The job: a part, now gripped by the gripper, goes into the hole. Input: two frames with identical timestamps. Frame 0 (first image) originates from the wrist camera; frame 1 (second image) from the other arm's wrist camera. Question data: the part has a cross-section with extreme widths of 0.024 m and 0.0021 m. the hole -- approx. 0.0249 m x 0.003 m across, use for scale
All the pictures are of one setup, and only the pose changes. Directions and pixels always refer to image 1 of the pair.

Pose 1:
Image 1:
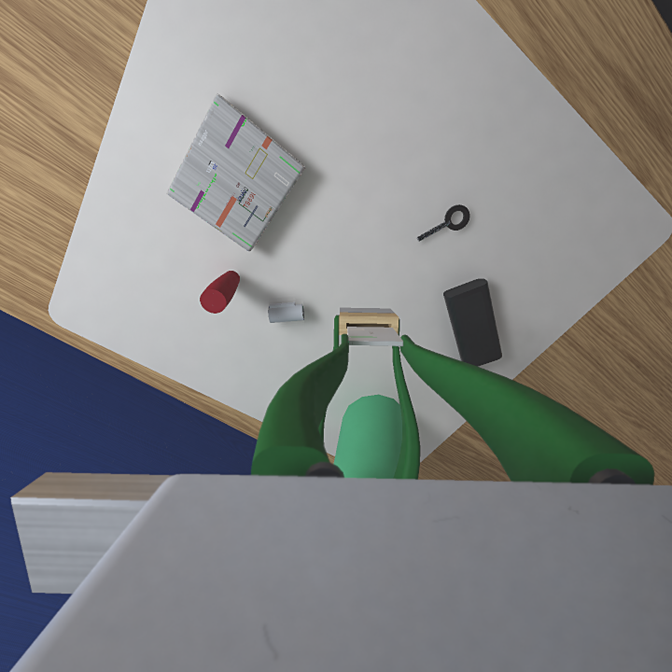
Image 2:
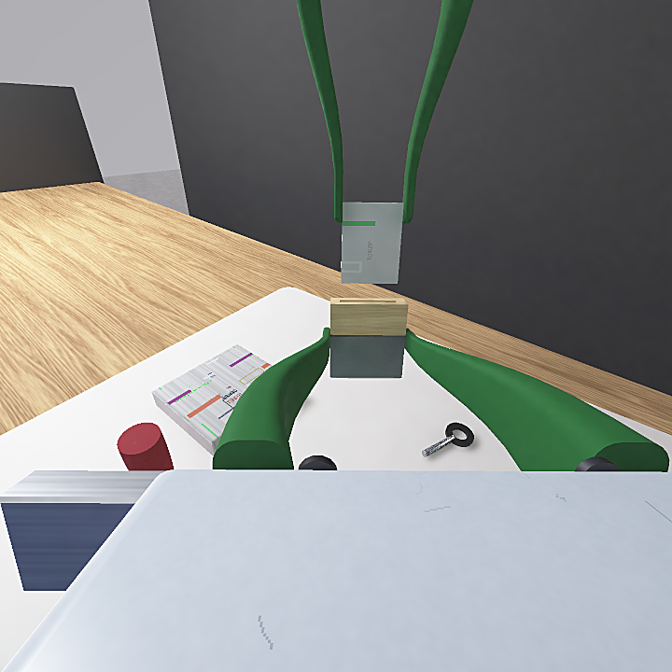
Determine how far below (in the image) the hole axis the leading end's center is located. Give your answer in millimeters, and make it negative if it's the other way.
0.0

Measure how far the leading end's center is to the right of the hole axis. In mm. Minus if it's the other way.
0.0

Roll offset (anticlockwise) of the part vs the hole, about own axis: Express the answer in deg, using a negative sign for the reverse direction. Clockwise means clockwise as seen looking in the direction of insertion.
0

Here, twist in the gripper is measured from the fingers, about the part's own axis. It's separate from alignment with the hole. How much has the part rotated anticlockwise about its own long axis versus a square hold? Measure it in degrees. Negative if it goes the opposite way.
0

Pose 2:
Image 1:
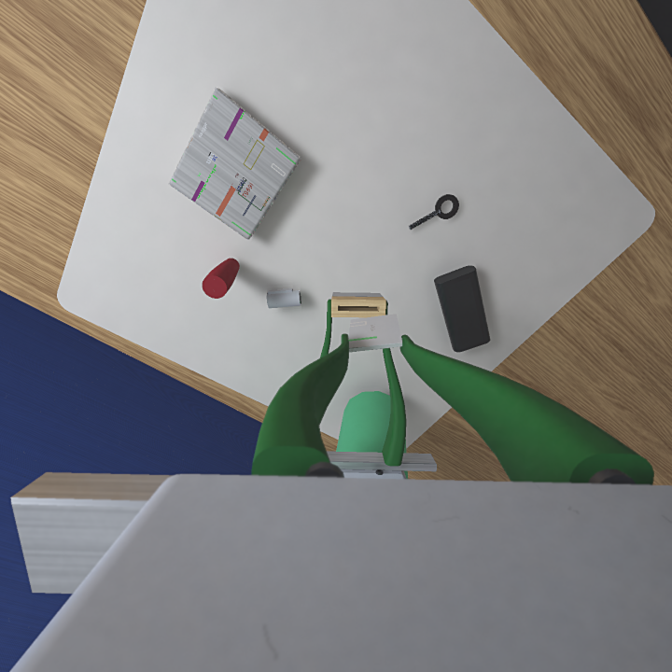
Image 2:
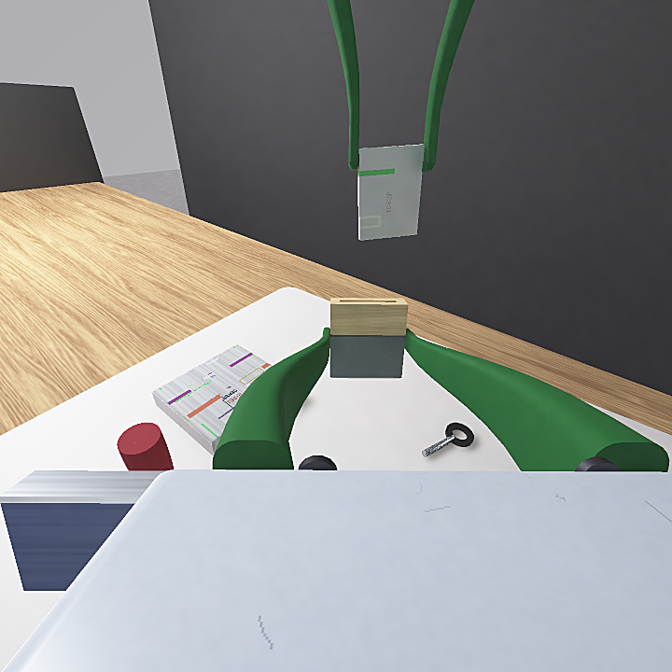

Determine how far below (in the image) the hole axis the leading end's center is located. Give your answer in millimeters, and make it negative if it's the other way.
0.5

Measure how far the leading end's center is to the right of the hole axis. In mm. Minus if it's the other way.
6.7

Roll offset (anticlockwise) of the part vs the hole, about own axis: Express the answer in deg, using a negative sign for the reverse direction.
10

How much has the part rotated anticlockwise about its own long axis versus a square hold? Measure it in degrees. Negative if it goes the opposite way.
10

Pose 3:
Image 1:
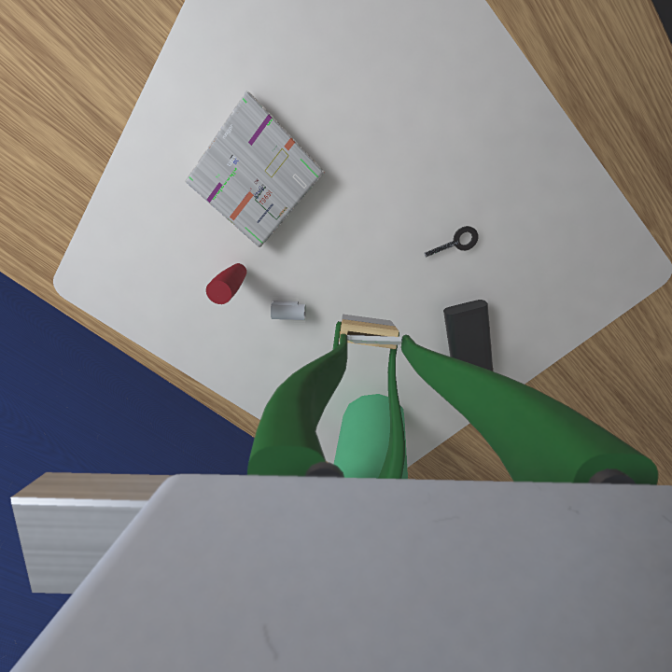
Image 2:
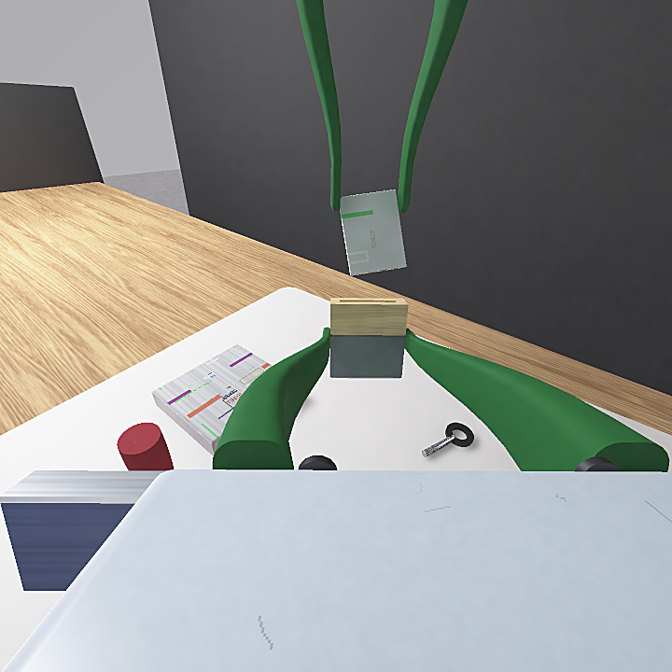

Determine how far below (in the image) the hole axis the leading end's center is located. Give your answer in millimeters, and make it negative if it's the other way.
0.3

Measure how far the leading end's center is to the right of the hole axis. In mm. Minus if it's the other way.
3.7

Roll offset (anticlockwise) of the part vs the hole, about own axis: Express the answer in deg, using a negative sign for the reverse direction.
7

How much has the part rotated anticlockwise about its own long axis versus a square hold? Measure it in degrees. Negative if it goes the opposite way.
-1

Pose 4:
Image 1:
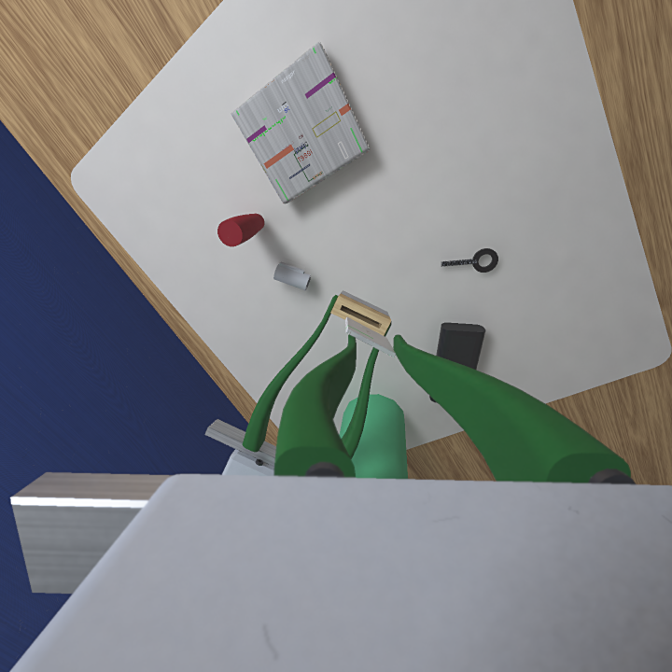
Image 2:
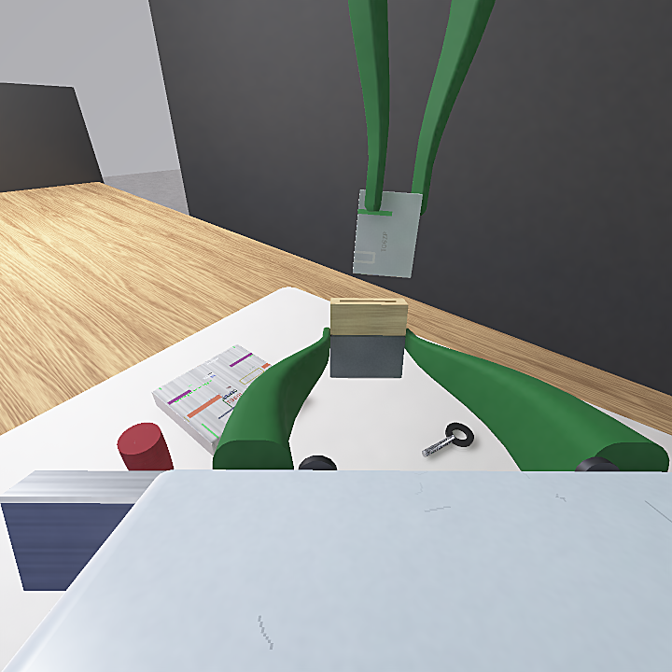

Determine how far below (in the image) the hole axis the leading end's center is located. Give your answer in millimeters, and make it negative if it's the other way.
4.5

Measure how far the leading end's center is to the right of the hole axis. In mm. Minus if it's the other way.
3.0

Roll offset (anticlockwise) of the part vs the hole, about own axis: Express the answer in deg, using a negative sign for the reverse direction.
-3

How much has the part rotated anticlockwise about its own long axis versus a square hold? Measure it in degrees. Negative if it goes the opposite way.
-27

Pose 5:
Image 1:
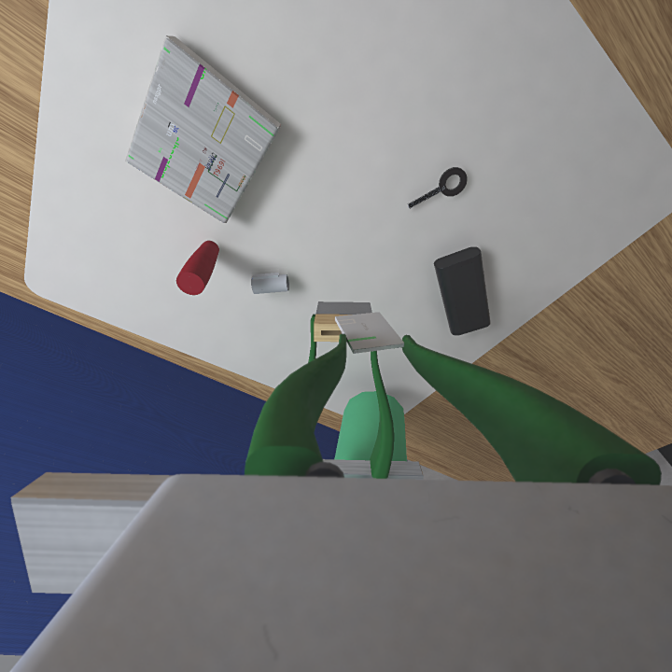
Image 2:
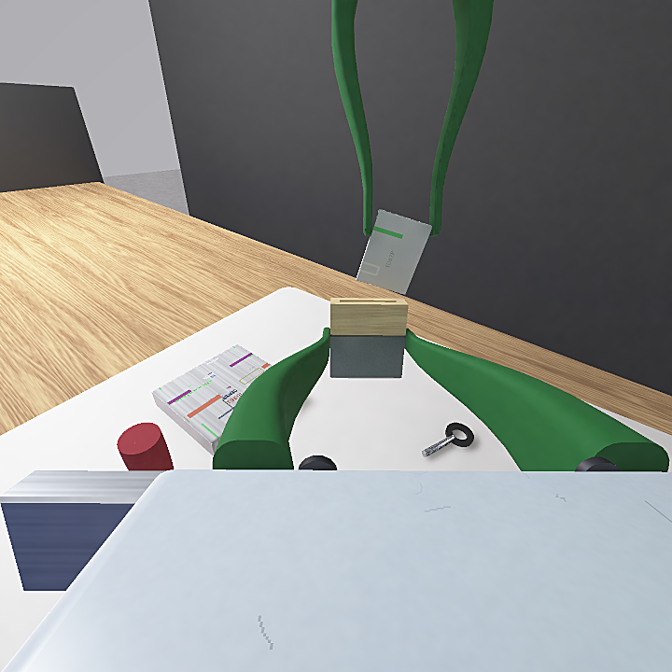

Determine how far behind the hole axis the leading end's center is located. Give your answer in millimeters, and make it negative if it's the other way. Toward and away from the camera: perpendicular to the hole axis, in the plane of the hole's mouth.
-11.4

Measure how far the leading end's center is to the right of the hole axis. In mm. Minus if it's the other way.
7.5

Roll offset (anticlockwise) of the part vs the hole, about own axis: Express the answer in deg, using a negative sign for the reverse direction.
0

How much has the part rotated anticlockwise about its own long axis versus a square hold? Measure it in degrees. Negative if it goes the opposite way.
-1
